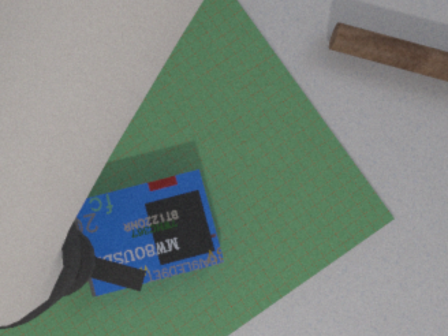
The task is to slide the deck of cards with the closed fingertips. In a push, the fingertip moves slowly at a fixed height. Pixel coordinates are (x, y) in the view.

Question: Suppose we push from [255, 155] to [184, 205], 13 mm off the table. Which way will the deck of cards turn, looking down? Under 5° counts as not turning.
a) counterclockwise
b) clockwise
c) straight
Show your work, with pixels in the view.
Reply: In the view, it goes mostly left.
The center of mass is at [146, 232].
The push's line passes through the center of mass.
Pushing left, through the center of mass, slides it with almost no turn.
Answer: c
